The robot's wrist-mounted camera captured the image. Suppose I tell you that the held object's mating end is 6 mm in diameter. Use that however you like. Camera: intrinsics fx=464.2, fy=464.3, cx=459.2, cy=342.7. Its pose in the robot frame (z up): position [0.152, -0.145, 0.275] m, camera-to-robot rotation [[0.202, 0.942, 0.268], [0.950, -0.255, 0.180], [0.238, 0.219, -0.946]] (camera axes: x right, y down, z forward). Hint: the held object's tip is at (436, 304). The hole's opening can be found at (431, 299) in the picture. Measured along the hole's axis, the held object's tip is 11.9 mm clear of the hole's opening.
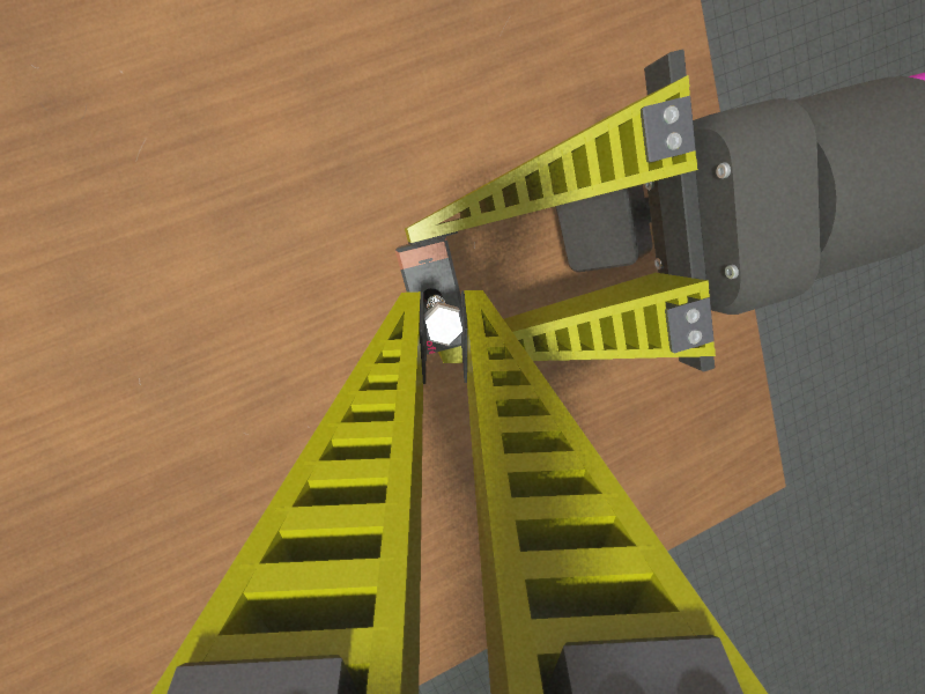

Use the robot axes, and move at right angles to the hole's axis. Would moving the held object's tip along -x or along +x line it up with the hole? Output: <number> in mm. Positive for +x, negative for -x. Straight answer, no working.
0.2

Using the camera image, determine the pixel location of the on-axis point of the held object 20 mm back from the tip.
(441, 317)

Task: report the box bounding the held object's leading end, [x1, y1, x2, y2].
[426, 295, 445, 313]

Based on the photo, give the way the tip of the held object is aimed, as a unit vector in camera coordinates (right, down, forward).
[-0.12, -0.25, 0.96]

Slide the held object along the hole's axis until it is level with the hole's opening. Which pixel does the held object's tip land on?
(435, 298)

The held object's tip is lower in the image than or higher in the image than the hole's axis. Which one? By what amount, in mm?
0.4 mm higher

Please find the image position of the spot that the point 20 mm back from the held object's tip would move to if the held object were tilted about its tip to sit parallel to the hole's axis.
(437, 318)

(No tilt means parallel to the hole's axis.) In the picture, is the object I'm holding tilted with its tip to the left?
Yes

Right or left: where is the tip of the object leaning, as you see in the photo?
left

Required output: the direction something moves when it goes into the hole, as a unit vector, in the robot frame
[0.00, 0.18, -0.98]

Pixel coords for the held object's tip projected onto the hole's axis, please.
(431, 306)

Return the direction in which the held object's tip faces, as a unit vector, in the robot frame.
[0.00, 0.13, -0.99]

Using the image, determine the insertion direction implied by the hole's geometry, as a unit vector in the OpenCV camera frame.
[-0.06, -0.26, 0.96]
